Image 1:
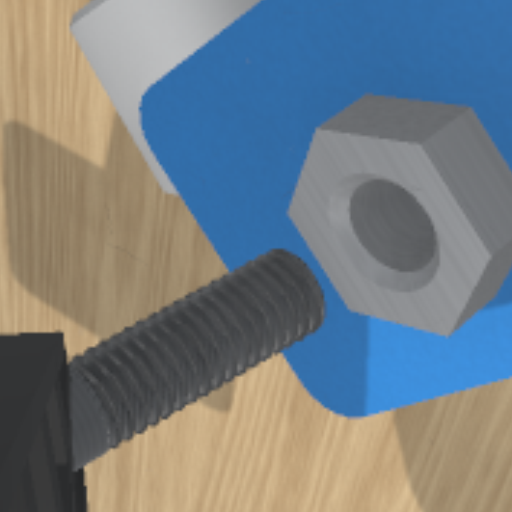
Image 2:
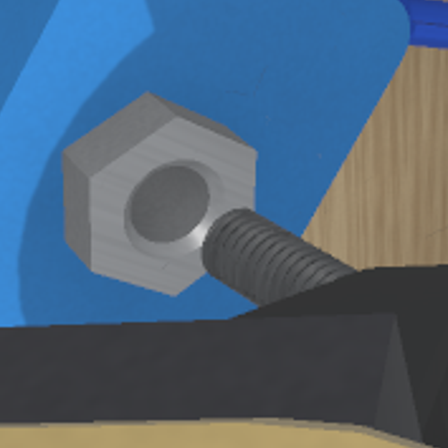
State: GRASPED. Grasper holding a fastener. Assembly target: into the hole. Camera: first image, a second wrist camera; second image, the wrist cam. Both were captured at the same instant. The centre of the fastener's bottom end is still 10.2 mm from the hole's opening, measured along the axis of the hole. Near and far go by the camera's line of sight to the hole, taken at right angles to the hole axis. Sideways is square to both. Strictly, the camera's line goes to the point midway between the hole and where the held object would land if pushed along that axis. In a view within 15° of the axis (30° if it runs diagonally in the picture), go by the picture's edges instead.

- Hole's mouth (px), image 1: [382, 233]
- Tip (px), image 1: [295, 289]
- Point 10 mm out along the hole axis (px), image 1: [309, 290]
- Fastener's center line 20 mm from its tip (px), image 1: [103, 397]
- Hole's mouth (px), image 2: [176, 210]
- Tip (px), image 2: [232, 243]
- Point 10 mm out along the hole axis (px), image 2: [220, 251]
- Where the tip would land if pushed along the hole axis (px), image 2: [186, 201]
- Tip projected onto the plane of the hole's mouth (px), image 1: [369, 232]
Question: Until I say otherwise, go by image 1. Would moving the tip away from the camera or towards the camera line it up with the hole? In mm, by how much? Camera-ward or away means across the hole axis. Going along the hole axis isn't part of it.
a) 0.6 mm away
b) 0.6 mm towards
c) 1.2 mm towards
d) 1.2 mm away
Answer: c
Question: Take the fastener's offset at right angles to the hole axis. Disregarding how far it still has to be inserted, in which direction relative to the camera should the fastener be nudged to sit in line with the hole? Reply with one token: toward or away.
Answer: toward
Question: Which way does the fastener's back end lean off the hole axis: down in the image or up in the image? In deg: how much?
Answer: Up, 7°
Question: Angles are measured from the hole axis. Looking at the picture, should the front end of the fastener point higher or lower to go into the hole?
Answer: higher
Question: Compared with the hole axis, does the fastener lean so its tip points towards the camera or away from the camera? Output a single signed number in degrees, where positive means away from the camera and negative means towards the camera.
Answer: -5
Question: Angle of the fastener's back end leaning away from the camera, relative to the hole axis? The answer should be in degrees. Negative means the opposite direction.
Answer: 5
